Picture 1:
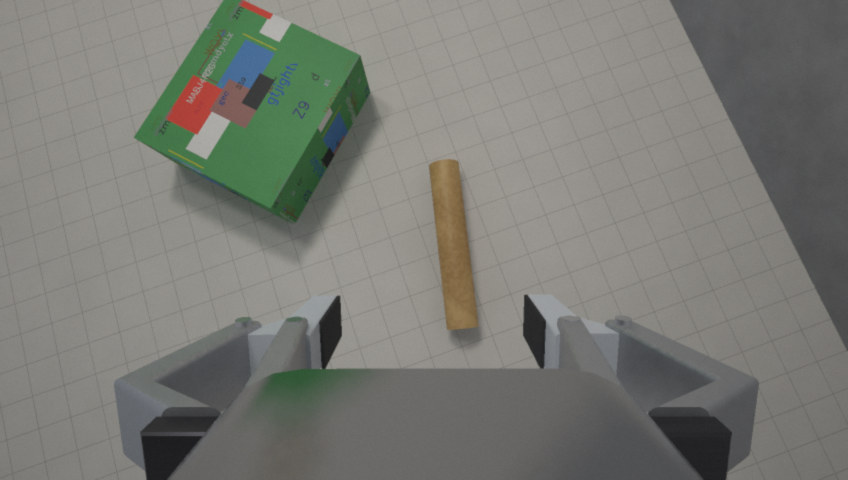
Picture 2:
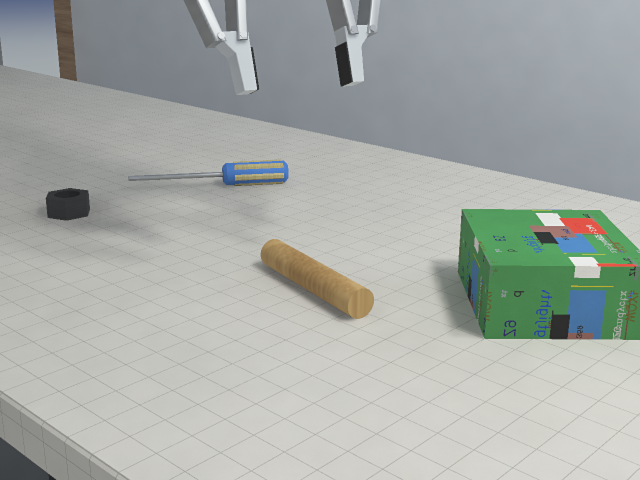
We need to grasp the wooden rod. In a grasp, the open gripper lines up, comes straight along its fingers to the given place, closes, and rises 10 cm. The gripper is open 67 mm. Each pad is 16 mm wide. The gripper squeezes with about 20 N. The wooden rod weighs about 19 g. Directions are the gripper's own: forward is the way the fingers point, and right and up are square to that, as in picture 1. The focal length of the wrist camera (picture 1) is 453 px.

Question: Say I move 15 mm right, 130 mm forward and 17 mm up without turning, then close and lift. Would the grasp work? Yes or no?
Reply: Yes

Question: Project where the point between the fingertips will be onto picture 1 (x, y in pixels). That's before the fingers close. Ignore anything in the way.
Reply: (454, 220)

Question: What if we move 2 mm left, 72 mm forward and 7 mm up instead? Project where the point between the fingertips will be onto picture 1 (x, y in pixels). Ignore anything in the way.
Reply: (428, 255)

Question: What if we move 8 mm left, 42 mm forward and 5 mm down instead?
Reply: (414, 294)

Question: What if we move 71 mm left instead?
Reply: (241, 316)

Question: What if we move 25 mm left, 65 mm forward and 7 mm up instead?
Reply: (382, 258)
